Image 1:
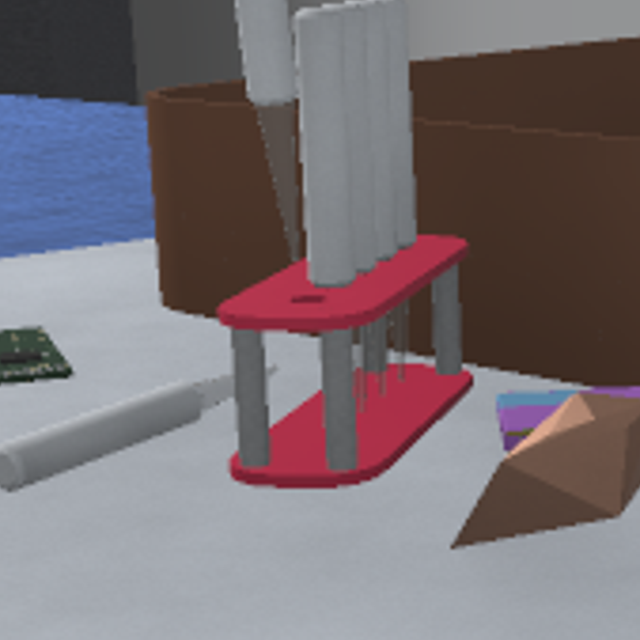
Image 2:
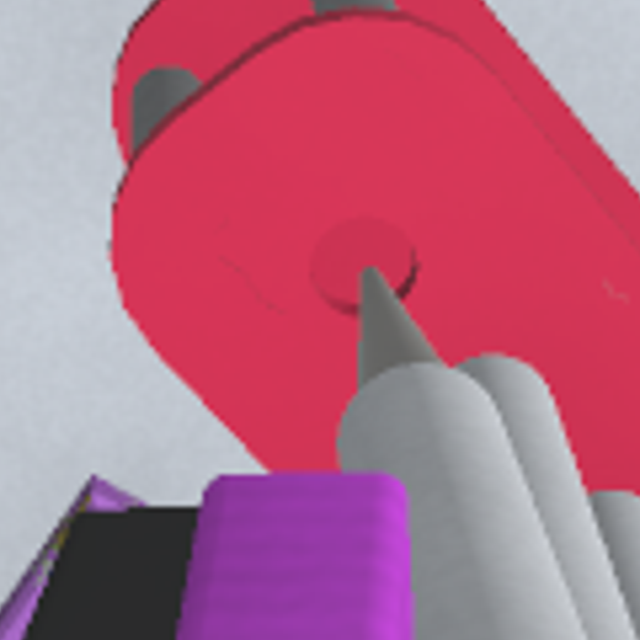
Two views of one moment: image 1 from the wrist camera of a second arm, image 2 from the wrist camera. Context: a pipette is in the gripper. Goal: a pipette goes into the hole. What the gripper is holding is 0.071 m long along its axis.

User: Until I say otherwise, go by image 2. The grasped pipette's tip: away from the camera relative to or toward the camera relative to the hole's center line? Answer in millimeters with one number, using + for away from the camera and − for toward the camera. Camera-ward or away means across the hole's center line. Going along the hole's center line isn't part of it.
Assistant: -2.1
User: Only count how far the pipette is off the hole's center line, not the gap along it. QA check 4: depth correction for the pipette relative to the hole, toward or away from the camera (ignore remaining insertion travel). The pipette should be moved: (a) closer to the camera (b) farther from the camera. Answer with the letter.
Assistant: b
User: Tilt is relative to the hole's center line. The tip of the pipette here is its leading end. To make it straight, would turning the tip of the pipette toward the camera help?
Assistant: Yes
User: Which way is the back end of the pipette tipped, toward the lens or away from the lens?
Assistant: Toward the lens
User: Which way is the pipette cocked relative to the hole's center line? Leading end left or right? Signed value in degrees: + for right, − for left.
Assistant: -1
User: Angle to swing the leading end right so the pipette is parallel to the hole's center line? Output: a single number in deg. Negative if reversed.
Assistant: 1
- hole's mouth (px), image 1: (308, 299)
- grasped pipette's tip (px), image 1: (295, 260)
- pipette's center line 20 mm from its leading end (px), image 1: (279, 136)
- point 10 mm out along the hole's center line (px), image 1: (305, 238)
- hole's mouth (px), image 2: (363, 267)
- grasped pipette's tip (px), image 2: (370, 276)
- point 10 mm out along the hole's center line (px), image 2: (378, 333)
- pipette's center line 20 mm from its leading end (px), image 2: (406, 395)
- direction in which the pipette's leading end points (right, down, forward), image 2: [-0.15, -0.36, 0.92]
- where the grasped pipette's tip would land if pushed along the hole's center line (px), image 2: (360, 233)
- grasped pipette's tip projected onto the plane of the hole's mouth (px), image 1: (298, 301)
